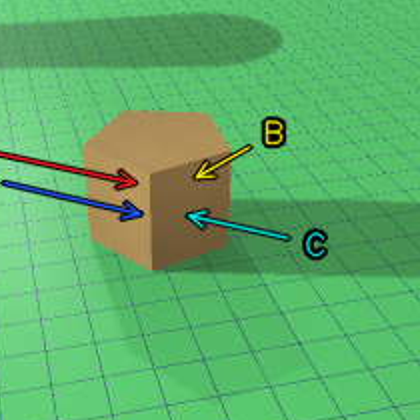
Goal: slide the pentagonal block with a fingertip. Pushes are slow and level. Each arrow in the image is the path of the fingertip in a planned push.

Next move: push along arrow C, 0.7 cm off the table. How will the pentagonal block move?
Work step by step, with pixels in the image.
The push goes from (287, 238) to (189, 215).
In the image, it goes mostly left.
The center of mass is at (159, 185). Projected to the push's height, it's at (160, 210).
The push's line passes through the center of mass.
Pushing left, through the center of mass, slides it with almost no turn.
Answer: It slides along with almost no turn.
